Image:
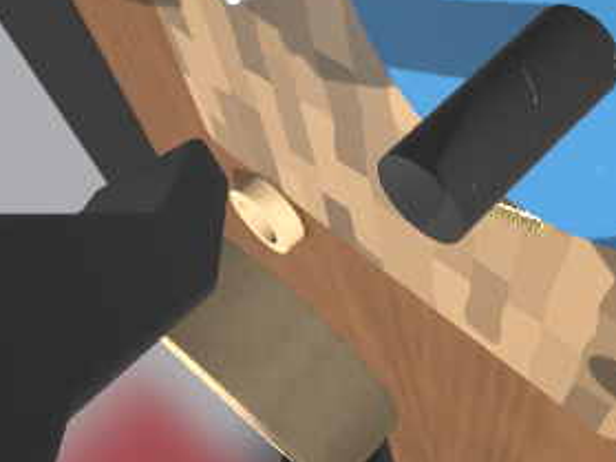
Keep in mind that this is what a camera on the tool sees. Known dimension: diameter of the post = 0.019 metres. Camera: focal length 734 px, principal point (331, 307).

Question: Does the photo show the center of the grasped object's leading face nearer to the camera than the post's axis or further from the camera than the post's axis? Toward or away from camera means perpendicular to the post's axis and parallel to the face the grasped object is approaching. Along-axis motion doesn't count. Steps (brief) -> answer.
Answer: Leading end at (286, 323), post at (419, 200)
Gap along the axis ≈ 34.0 mm
Pushed straight on, it lands at (454, 163)
Its miss has a component of 51.0 px nearer to the camera
Scale that way ≈ 2.98 px/mm
Offset = 51.0 / 2.98 = 17.1 mm
Final answer: Nearer
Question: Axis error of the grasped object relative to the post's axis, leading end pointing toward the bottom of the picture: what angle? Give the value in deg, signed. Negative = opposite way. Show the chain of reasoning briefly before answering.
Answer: Leading end at (286, 323)
10 mm back along its center line: (233, 379)
If it were straight, that would be at (230, 375)
The difference has a component of 4.5 px toward the bottom of the picture
At about 7.75 px/mm, that's 4.5 / 7.75 = 0.6 mm
Its back end leans asin(0.6 / 10) = 3° that way, so its leading end points toward the top of the picture
Final answer: -3
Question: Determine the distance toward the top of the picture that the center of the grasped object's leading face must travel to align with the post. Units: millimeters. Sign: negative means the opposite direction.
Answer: -0.4
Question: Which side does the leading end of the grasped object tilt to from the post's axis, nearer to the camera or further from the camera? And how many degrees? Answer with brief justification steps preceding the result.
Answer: If it were straight, the grasped object would be seen about 79° from end-on
It's seen about 81° from end-on
Its back end leans 81 - 79 = 2° further from the camera, so its leading end points nearer to the camera
Final answer: 2 degrees nearer
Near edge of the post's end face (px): (438, 182)
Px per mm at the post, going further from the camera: 2.6
